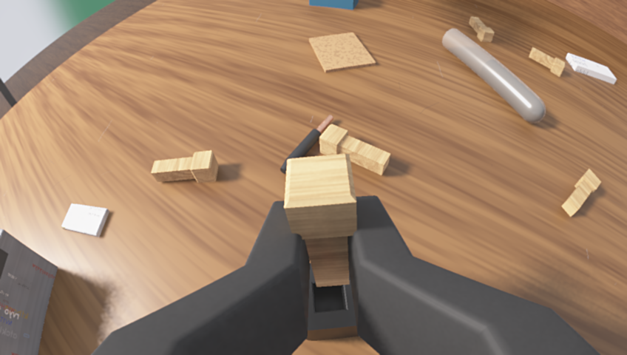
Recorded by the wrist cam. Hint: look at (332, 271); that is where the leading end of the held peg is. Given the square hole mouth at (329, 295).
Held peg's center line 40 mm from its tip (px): (319, 179)
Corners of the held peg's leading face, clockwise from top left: (316, 258), (346, 256), (349, 284), (316, 286)
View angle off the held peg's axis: 27.0 deg
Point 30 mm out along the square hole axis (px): (329, 268)

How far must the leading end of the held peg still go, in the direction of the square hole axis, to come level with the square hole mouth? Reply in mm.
Hard to tell from nearly end-on: about 11 to 23 mm. A side view would settle it.
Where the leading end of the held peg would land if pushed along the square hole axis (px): (331, 286)

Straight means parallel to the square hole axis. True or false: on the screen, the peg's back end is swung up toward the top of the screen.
True

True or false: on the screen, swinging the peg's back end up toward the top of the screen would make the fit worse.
True

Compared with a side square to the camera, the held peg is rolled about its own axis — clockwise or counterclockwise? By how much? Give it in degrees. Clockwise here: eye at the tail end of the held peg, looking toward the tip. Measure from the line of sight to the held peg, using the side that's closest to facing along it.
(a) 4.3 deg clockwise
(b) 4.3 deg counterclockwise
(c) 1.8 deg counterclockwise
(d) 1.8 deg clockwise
a

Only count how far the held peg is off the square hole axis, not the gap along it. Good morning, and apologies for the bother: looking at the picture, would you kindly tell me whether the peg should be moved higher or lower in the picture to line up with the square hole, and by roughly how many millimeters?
Lower, by 3.3 mm

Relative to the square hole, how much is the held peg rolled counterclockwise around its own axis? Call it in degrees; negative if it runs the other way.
-3.1
